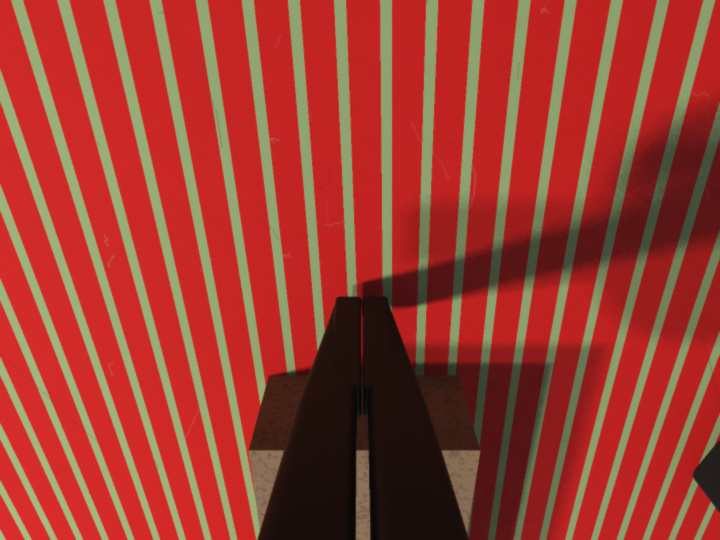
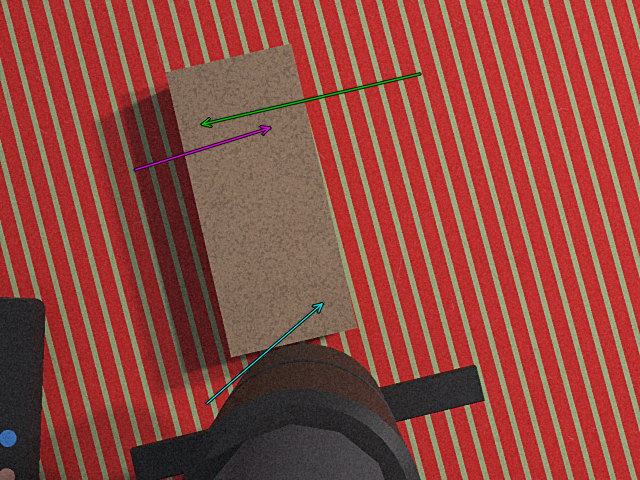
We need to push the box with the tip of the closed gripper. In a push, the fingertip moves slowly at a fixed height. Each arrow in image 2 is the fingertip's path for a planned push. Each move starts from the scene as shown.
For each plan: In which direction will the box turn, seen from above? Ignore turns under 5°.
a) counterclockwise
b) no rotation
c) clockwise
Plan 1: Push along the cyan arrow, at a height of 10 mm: a
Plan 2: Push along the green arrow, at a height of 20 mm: a
